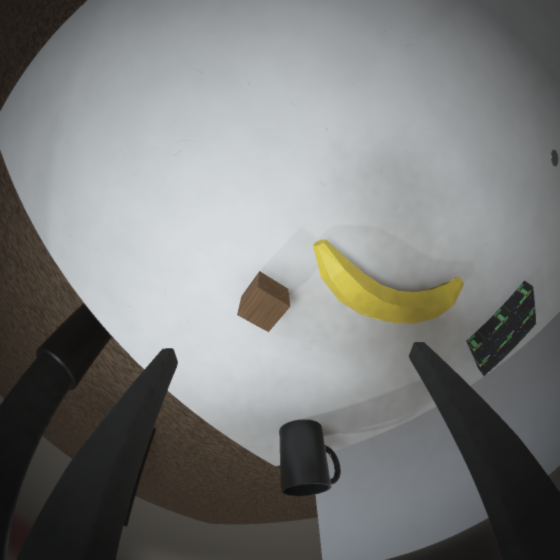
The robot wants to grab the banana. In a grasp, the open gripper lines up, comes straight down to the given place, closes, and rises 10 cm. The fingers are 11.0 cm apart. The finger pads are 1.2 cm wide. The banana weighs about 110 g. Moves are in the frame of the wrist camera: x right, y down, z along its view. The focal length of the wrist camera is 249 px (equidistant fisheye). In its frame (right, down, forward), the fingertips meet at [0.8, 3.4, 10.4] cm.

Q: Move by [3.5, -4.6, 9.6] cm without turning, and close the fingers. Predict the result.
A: It slips out of the fingers as they lift.

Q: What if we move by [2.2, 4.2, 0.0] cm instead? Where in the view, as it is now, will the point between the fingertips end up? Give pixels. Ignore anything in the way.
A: [340, 433]

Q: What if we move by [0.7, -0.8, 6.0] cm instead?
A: [302, 318]

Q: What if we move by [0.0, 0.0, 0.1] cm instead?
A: [298, 357]

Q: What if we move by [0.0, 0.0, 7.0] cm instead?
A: [291, 328]

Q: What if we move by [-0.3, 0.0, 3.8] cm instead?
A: [289, 338]

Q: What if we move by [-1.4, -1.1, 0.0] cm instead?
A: [266, 334]

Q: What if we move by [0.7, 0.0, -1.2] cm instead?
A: [319, 367]

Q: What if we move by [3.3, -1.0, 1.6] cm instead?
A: [361, 327]
